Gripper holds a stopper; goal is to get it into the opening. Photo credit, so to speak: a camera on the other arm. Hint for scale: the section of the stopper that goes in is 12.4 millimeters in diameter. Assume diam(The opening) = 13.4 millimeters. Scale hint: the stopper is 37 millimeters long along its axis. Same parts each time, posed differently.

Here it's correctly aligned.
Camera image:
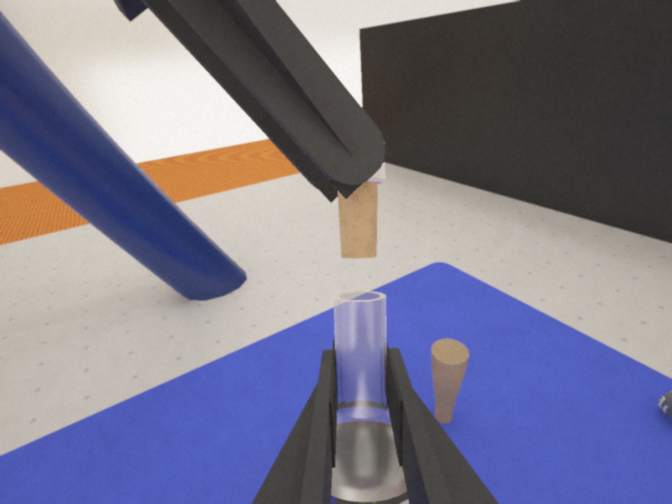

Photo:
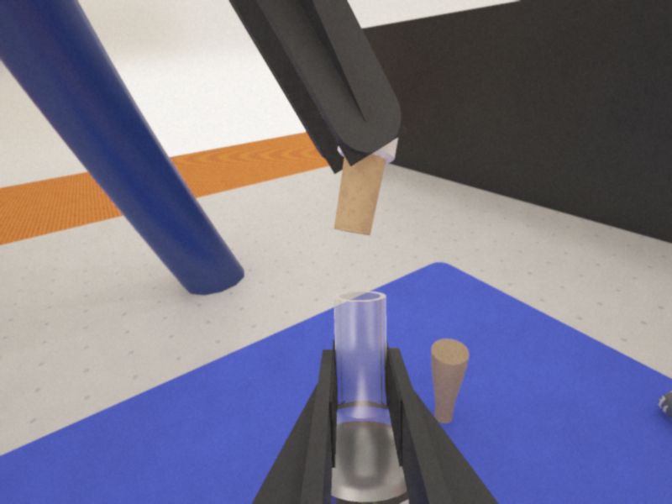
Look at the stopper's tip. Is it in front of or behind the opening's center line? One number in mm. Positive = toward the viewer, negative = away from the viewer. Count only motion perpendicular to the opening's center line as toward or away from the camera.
4
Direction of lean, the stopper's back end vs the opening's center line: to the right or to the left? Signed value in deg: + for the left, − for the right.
-11
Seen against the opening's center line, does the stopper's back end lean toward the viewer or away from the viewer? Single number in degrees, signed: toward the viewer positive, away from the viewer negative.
-3
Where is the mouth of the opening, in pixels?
[359, 296]

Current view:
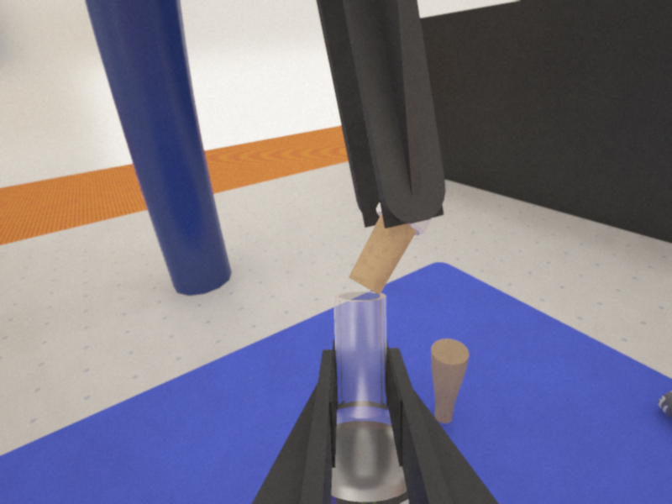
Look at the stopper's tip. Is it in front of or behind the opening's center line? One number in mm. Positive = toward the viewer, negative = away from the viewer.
1
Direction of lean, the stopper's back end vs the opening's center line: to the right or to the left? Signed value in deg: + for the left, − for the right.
-30
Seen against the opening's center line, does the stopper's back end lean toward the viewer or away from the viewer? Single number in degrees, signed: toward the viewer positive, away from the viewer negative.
-11
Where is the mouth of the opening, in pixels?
[359, 296]

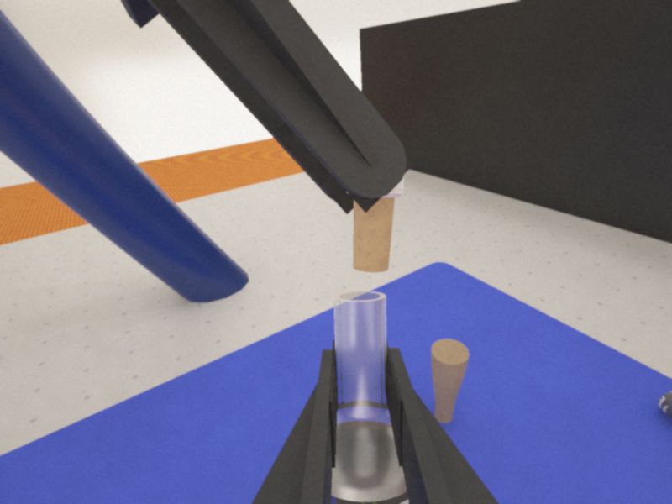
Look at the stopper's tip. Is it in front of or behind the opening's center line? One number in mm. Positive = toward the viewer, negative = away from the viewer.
-1
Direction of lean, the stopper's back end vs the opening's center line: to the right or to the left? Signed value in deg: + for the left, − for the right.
-3
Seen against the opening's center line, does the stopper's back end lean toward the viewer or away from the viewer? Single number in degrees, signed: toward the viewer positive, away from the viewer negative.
7
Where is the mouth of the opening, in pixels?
[359, 296]

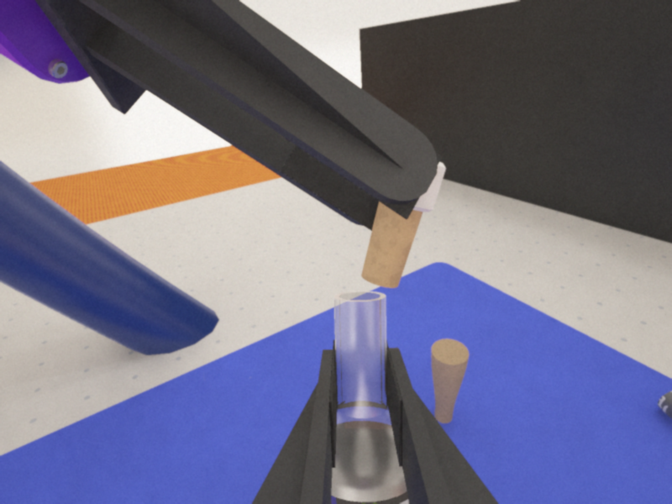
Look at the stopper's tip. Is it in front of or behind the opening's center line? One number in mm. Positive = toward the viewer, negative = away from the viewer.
8
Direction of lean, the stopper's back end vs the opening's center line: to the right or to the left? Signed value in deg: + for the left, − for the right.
-16
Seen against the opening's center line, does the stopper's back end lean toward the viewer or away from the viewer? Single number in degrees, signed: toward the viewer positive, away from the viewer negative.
8
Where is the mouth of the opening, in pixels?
[359, 296]

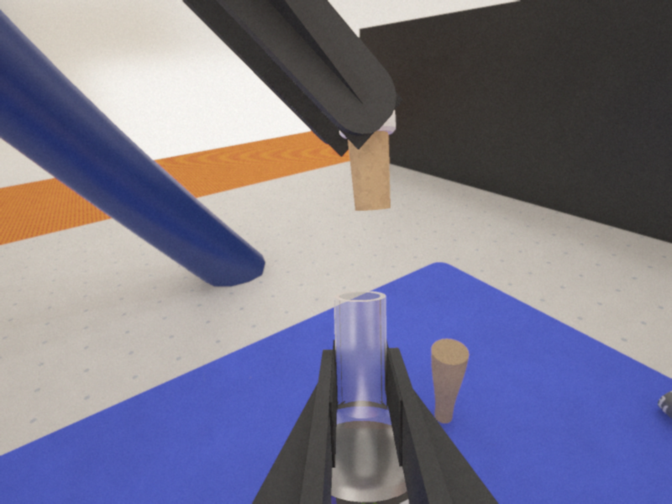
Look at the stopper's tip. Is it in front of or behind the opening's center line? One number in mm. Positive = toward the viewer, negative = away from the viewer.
-2
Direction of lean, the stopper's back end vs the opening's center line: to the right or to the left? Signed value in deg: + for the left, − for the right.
3
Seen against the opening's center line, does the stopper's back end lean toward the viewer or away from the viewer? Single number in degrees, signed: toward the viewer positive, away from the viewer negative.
5
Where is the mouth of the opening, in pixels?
[359, 296]

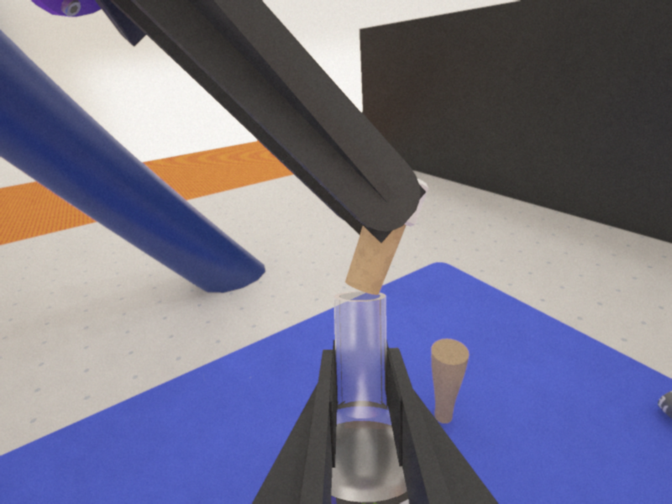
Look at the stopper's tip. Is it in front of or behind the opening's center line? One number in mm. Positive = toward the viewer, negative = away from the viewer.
2
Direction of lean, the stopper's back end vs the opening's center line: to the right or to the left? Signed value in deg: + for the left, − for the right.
-21
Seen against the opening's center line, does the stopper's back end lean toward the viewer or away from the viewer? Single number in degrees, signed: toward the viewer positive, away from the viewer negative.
1
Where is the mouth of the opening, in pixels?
[359, 296]

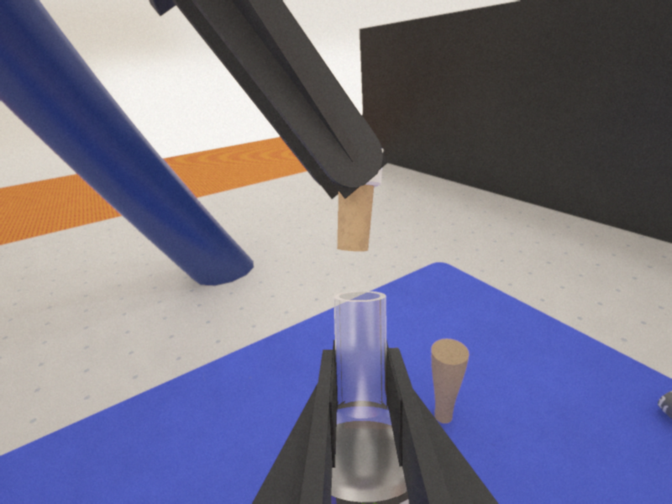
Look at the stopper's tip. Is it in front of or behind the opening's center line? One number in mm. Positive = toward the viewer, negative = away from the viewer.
-16
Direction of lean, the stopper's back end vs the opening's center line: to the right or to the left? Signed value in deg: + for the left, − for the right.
-5
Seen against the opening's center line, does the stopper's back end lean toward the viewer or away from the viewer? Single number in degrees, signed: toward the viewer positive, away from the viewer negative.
2
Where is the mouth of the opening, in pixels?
[359, 296]
